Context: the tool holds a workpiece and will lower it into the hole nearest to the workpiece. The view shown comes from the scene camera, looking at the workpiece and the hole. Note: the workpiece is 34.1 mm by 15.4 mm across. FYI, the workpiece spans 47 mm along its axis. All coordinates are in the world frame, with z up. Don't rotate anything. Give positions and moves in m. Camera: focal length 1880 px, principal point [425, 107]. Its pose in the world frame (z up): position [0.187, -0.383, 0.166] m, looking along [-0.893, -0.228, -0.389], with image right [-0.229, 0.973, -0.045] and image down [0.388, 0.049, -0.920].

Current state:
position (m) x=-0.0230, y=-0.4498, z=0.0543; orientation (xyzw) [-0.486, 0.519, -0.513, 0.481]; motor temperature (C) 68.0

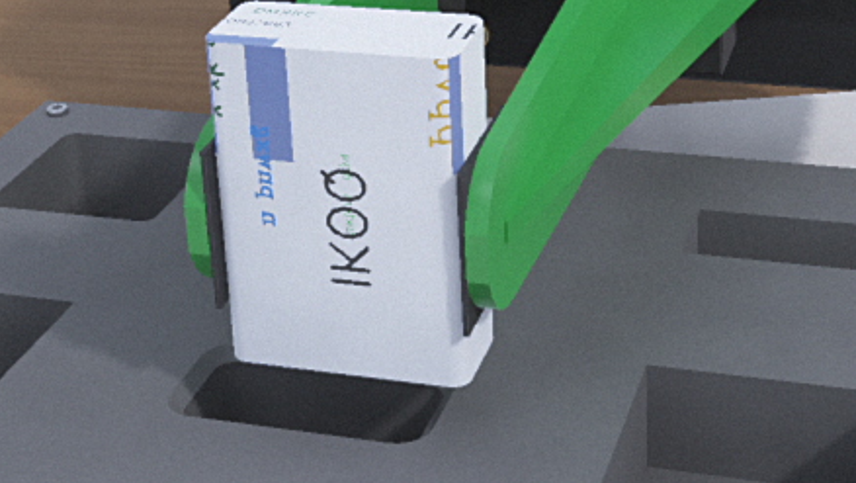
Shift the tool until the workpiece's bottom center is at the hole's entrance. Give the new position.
x=-0.0234, y=-0.4580, z=0.0462

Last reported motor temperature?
68.0 C

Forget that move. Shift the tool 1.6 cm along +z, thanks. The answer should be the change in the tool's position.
x=0.0000, y=0.0000, z=0.0160
